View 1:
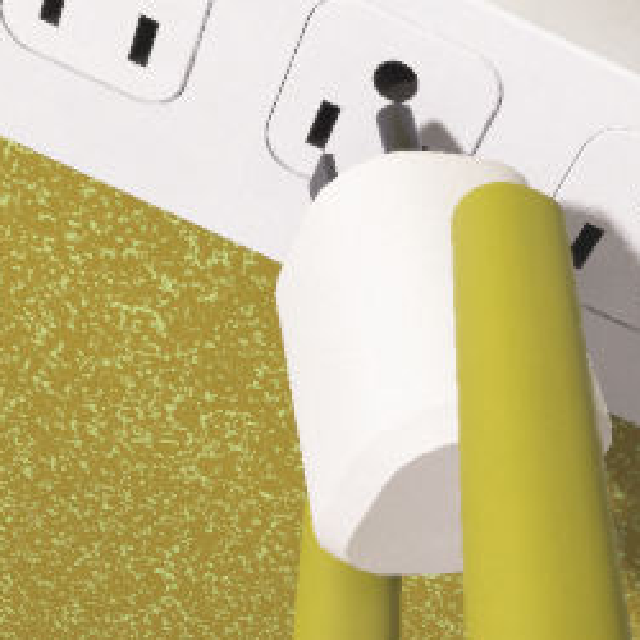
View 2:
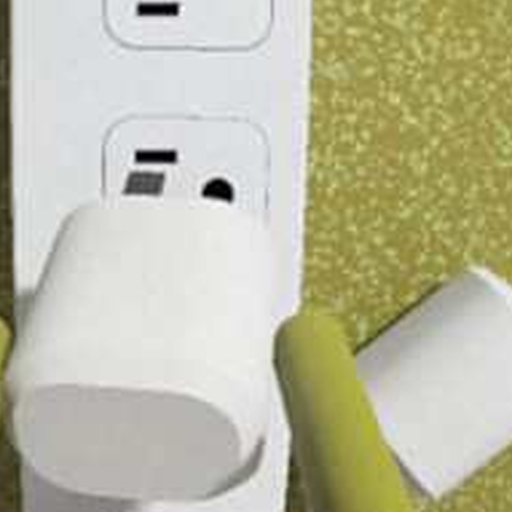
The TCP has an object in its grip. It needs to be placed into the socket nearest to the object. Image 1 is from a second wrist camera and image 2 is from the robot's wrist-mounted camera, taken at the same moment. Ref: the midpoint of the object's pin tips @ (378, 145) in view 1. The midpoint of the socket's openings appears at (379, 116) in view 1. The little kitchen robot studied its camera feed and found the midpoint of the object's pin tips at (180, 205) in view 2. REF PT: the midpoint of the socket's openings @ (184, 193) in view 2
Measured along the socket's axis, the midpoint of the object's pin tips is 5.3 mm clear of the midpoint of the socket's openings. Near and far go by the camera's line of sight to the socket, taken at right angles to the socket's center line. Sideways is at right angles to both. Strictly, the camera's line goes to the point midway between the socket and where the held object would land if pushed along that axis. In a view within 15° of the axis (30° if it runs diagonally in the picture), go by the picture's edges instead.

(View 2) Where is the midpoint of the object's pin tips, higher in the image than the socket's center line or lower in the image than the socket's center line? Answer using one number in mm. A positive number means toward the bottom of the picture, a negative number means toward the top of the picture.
+1.4
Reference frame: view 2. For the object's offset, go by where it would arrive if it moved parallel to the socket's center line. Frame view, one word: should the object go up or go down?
up
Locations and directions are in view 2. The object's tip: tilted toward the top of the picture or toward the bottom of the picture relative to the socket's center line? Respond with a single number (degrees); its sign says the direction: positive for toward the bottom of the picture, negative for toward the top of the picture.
-27
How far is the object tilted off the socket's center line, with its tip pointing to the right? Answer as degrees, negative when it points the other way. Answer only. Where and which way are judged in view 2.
+6
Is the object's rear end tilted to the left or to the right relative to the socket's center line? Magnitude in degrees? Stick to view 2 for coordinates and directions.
6 degrees left
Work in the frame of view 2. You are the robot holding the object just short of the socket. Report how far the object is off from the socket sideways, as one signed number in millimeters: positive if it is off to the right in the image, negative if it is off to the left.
-0.7 mm
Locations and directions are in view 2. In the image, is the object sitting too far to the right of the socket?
No
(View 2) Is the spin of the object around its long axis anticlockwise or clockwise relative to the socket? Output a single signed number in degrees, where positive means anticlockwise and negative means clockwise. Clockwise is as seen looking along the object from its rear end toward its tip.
+1
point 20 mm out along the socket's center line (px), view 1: (340, 200)
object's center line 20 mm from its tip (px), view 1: (408, 266)
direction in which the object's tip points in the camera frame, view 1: [-0.20, -0.78, 0.60]
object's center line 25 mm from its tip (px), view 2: (158, 302)
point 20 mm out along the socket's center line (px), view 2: (181, 209)
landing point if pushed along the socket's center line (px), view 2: (180, 201)
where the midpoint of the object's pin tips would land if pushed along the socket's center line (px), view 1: (387, 124)
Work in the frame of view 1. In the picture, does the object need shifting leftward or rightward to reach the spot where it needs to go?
It needs shifting leftward.
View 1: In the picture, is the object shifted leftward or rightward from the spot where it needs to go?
It's shifted rightward.
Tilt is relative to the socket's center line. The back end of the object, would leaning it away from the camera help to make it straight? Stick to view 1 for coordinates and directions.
No
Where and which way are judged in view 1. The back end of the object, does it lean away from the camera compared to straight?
Yes
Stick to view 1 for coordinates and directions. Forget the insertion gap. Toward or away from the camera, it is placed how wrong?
Too far away from the camera
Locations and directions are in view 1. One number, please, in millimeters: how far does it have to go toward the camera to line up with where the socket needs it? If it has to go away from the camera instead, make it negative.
+0.7 mm
